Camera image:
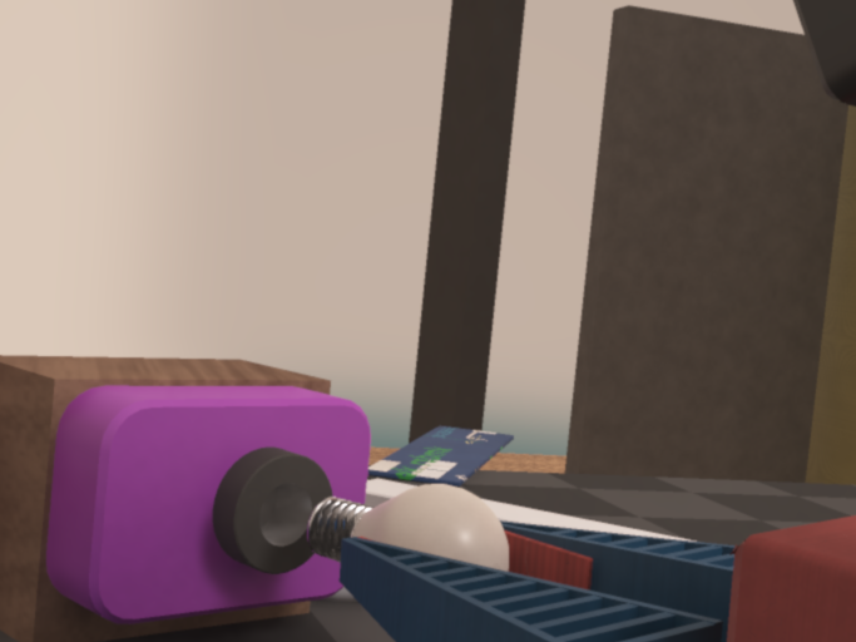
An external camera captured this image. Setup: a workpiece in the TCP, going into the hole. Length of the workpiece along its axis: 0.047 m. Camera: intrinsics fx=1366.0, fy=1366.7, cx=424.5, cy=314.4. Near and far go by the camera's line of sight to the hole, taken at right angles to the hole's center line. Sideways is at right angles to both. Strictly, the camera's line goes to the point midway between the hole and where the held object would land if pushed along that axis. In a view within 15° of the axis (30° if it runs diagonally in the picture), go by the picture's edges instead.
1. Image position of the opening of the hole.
(286, 514)

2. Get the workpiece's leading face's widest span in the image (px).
60 px

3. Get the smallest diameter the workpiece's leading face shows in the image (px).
38 px

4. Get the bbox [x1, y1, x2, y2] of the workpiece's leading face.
[305, 496, 346, 555]

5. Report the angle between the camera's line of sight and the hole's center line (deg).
39°

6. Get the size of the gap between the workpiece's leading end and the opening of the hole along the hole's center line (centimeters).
0.94 cm

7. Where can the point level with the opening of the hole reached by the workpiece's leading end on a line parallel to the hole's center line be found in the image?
(301, 517)

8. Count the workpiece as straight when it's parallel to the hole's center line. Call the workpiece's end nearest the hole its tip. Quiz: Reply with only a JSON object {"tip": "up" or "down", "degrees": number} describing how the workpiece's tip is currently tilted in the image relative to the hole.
{"tip": "down", "degrees": 3}

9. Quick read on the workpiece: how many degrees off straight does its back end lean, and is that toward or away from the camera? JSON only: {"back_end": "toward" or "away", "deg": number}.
{"back_end": "away", "deg": 9}

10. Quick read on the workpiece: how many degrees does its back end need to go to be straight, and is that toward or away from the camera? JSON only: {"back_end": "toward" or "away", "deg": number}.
{"back_end": "toward", "deg": 9}

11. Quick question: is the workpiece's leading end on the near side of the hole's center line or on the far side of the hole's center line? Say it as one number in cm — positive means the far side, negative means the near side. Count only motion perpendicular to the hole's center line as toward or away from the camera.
0.47

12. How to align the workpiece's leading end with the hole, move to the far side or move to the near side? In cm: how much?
near side, 0.47 cm
